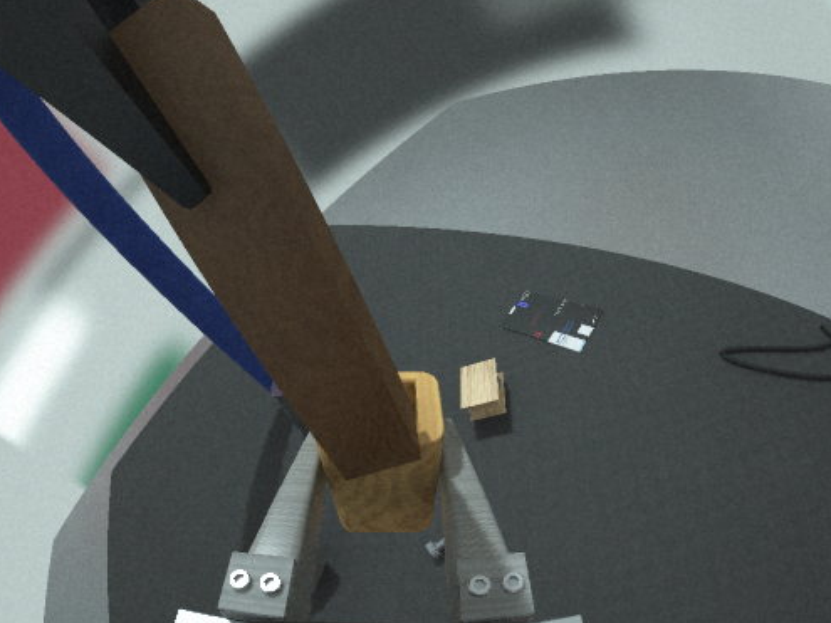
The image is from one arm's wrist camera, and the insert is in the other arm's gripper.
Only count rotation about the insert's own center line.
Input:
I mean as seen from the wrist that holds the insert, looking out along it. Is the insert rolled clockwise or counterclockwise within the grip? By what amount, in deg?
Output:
2.6° counterclockwise
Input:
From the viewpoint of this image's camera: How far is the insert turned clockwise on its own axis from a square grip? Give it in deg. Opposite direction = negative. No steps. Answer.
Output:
-2.6
